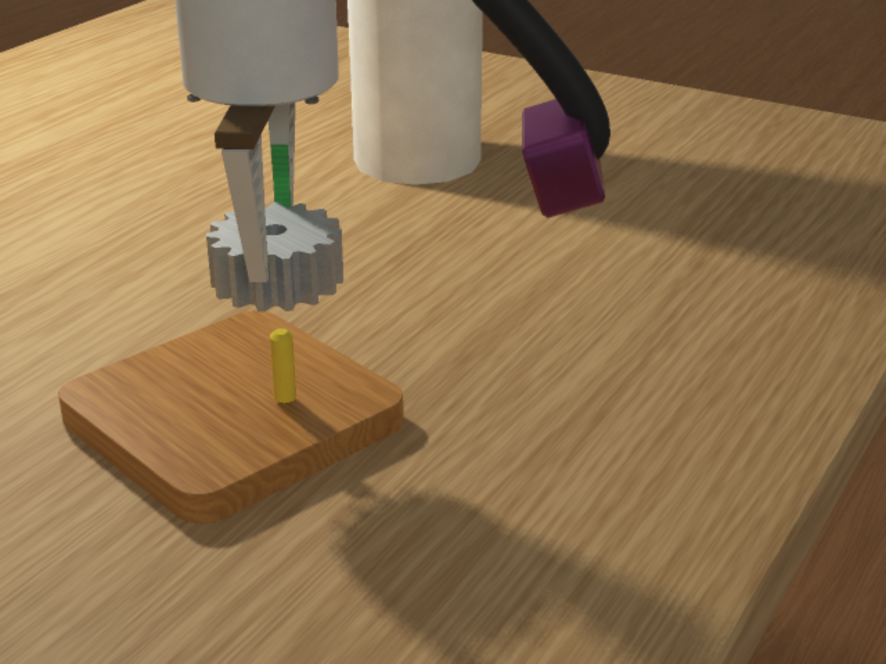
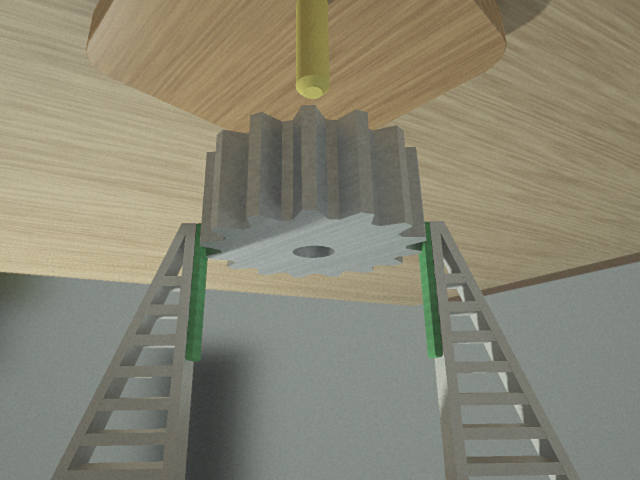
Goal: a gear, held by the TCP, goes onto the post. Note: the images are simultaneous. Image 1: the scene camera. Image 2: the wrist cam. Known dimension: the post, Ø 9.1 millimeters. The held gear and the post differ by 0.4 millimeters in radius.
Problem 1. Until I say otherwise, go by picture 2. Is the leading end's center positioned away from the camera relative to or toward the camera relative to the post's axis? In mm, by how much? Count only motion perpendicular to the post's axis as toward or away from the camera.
0.0 mm
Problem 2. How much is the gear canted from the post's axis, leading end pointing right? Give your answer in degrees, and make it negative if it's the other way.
0
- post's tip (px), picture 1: (280, 331)
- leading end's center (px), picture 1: (277, 280)
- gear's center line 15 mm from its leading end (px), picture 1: (275, 245)
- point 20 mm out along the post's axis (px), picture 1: (277, 286)
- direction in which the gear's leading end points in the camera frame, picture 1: [0.01, 0.87, 0.49]
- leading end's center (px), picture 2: (312, 168)
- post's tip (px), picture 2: (312, 93)
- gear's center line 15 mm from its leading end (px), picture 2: (313, 225)
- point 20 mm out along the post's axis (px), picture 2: (313, 159)
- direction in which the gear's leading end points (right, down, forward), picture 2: [-0.02, -0.95, 0.32]
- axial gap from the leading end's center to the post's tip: 22.5 mm
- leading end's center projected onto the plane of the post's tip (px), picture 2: (311, 92)
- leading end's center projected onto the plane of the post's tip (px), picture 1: (281, 331)
